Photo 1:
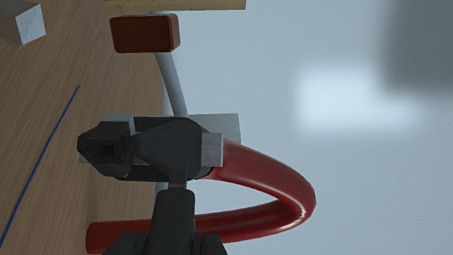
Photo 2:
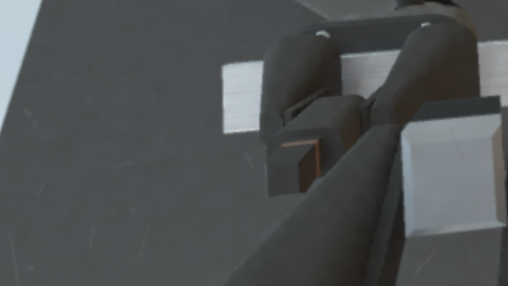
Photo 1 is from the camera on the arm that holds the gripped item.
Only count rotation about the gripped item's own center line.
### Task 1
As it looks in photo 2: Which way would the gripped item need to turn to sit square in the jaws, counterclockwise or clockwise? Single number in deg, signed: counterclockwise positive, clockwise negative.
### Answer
0
